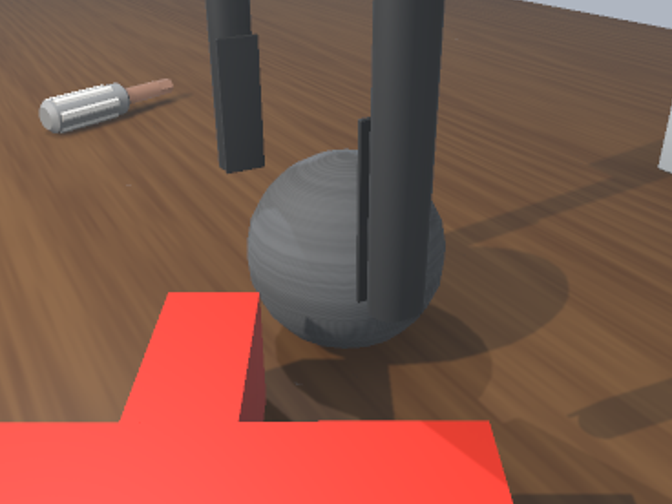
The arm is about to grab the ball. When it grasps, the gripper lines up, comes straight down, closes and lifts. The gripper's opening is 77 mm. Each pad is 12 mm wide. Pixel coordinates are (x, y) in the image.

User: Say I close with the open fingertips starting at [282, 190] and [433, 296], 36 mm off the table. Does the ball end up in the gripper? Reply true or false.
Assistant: true
